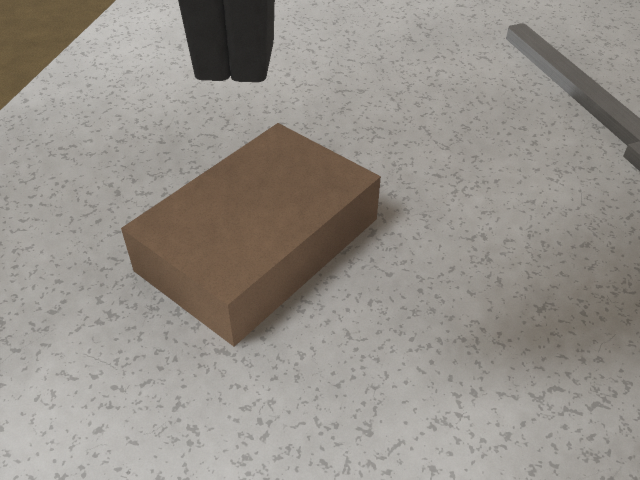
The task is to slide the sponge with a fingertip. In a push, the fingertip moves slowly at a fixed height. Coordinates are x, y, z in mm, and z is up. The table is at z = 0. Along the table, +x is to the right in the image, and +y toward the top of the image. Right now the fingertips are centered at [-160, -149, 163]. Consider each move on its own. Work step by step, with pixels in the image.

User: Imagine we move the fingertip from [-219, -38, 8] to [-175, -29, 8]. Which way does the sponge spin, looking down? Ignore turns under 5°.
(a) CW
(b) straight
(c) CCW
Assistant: Center of mass: [258, 223]
Path: [168, 208] to [251, 197]
Looking along the push, its line passes 28 mm left of the center of mass.
Pushing on the left turns it clockwise.
Answer: a

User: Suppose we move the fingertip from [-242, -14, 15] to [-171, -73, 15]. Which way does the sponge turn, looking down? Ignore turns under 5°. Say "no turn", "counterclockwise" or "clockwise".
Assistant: Center of mass: [258, 223]
Path: [131, 169] to [252, 248]
Looking along the push, its line passes 14 mm right of the center of mass.
Pushing on the right turns it counterclockwise.
Answer: counterclockwise

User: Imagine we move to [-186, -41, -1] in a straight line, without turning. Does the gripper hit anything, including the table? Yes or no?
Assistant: Path of the gripper's tip: [235, 58] to [230, 224]
Height above the table: 163 mm to -1 mm
After 161 mm, a finger hits the sponge at [228, 220].
Answer: Yes

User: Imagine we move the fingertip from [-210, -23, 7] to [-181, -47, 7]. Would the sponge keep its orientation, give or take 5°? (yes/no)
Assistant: Center of mass: [258, 223]
Path: [189, 191] to [237, 222]
The line of the push goes through the center of mass.
That leaves almost no lever to turn it.
Answer: yes

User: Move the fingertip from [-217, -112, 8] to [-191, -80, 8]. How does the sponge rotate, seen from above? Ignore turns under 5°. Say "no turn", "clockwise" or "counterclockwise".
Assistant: Center of mass: [258, 223]
Path: [144, 321] to [212, 267]
Looking along the push, its line passes 1 mm left of the center of mass.
That leaves almost no lever to turn it.
Answer: no turn
